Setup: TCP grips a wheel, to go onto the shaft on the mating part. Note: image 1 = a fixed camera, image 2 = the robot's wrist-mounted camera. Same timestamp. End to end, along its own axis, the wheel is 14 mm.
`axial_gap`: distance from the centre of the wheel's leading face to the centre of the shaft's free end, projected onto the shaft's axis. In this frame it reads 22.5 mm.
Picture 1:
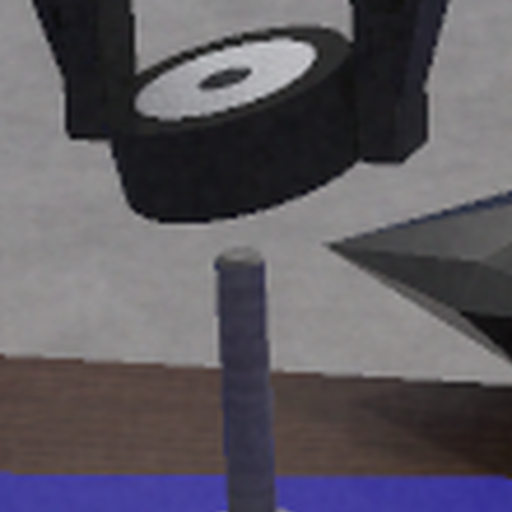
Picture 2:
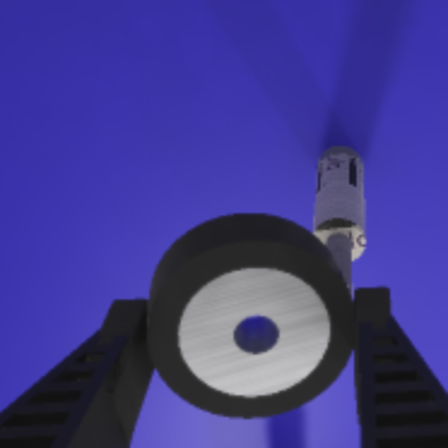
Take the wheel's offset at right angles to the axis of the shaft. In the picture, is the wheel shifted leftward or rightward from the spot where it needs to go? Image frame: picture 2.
It's shifted leftward.

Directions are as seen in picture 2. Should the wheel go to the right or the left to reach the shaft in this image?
The right

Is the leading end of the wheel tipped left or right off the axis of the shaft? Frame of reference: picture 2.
left

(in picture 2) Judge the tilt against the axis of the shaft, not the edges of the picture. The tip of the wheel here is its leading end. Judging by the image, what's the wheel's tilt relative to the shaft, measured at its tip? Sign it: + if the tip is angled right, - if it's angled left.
-10°

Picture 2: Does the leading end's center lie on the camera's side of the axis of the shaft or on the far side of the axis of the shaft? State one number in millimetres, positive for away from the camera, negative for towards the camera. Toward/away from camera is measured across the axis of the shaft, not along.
-23.5

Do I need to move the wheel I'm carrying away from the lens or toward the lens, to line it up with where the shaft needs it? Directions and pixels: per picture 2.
I need to move it away from the lens.

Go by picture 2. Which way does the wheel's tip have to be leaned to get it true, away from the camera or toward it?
Toward

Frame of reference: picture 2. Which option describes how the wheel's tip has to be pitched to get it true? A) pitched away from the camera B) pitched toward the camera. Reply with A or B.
B
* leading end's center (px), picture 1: [252, 169]
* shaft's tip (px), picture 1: [239, 253]
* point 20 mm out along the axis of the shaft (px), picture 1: [233, 122]
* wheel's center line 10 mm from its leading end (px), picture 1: [232, 103]
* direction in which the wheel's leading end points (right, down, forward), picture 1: [0.28, 0.94, 0.22]
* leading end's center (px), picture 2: [250, 299]
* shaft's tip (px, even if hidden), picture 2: [336, 334]
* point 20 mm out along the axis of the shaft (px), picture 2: [335, 390]
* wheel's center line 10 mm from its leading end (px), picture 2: [254, 325]
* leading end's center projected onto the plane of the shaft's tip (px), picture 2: [261, 239]
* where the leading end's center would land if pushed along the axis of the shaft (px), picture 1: [260, 324]

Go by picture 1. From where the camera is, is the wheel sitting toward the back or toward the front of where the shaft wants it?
front

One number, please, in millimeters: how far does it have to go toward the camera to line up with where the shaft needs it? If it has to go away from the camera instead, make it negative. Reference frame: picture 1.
-29.7 mm
